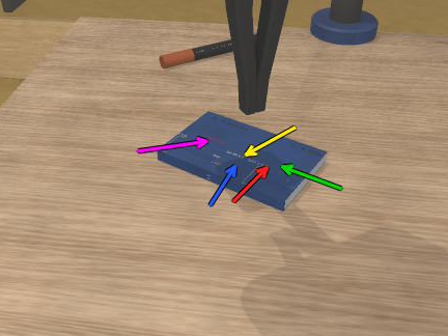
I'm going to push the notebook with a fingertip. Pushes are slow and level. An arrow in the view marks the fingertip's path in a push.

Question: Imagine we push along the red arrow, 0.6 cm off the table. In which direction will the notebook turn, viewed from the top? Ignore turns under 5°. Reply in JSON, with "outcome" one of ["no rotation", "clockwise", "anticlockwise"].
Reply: {"outcome": "anticlockwise"}
